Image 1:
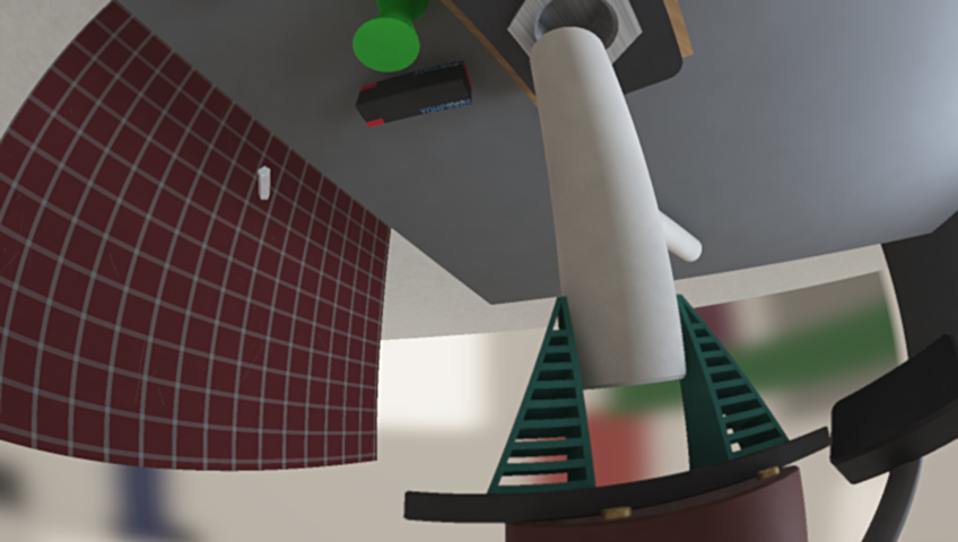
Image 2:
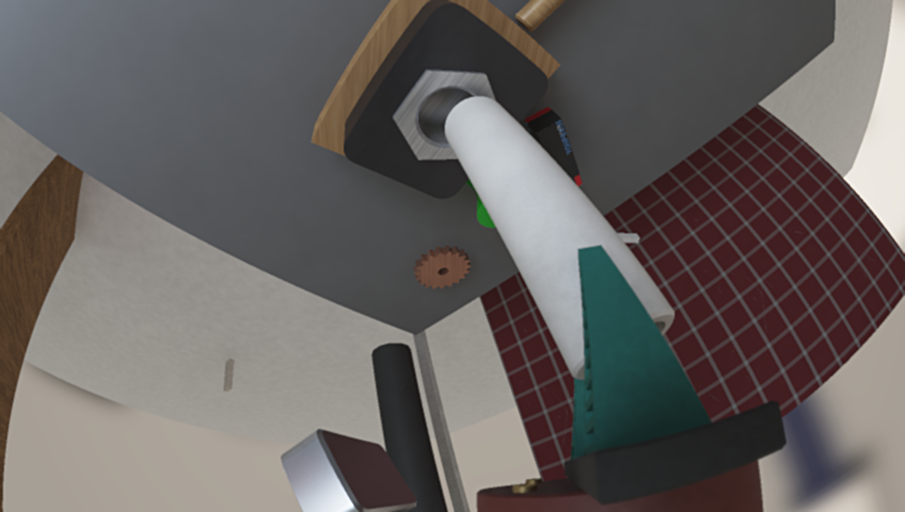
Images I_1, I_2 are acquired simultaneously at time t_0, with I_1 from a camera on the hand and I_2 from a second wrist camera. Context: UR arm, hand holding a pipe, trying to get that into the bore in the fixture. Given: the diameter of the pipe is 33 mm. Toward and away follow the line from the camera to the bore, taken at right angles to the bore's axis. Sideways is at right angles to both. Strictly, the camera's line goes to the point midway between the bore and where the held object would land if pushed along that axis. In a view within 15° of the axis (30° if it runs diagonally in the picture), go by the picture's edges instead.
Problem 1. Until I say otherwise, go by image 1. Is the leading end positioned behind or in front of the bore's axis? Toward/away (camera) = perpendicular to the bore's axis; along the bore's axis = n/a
behind
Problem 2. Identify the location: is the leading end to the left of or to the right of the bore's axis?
left
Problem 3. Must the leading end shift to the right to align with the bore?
yes
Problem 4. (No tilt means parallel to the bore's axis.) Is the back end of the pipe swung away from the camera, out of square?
Yes
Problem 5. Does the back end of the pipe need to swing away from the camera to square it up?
No
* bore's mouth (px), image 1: (577, 28)
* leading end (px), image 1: (567, 57)
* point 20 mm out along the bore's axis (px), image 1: (586, 52)
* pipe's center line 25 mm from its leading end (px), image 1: (578, 95)
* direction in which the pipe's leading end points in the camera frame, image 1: [-0.02, -0.94, 0.33]
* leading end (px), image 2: (476, 125)
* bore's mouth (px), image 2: (450, 118)
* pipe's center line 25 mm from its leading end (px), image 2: (493, 148)
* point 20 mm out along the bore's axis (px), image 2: (459, 135)
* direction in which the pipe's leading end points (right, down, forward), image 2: [-0.28, -0.71, 0.65]
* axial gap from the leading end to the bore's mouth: 1.0 cm
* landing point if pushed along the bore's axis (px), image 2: (470, 117)
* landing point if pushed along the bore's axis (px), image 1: (564, 46)
